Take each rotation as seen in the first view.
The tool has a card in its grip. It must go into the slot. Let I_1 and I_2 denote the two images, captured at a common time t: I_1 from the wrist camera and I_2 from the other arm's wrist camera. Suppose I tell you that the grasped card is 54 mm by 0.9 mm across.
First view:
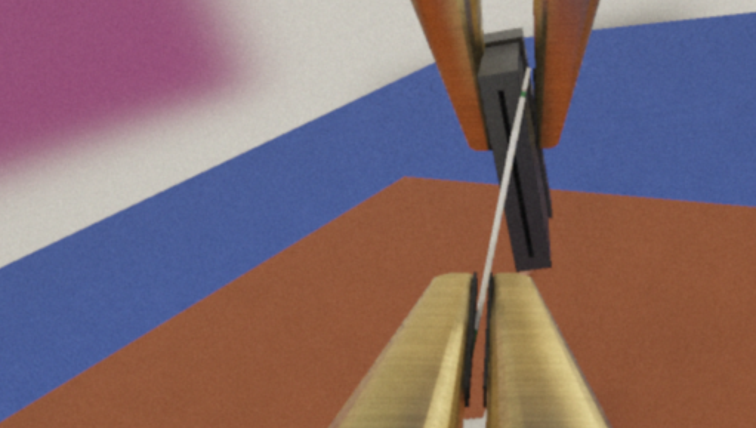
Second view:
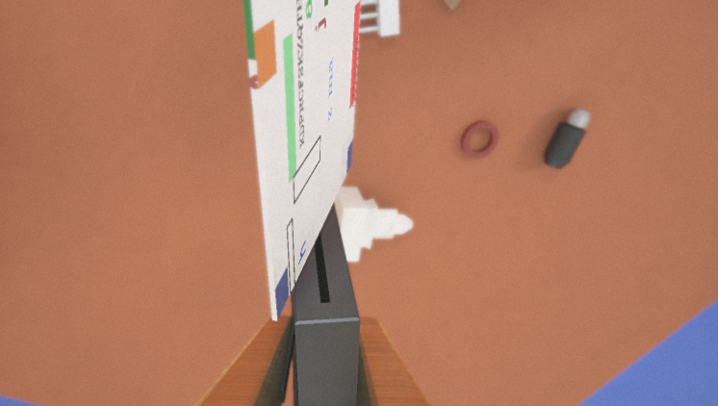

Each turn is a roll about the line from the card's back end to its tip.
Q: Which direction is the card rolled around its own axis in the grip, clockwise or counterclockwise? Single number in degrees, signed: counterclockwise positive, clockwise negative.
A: -12
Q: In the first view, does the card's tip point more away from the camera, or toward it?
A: away
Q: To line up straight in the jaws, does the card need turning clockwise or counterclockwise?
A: counterclockwise
